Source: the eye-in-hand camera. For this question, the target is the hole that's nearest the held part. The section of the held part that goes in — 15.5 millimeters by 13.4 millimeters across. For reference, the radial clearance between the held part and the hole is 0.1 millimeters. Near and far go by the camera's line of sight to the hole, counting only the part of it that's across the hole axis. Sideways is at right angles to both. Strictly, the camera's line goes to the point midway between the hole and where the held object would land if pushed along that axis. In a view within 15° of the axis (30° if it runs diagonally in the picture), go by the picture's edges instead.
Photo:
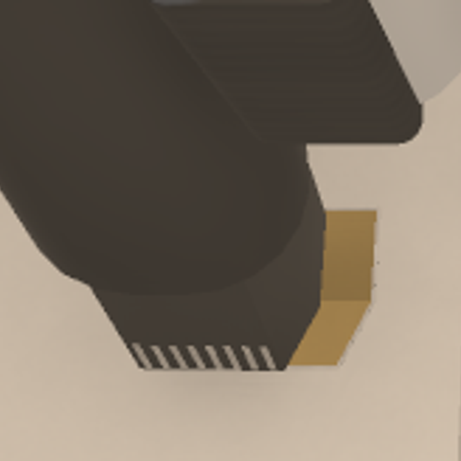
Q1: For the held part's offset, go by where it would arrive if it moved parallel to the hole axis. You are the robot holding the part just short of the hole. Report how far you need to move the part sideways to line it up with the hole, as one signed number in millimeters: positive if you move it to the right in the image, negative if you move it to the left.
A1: +3.7 mm
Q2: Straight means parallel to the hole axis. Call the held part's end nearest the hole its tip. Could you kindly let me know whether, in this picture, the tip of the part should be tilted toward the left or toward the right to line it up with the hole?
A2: The tip should be tilted toward the right.
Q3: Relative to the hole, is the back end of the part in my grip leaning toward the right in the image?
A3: Yes
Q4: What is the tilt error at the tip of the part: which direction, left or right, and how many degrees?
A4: Left, 2°
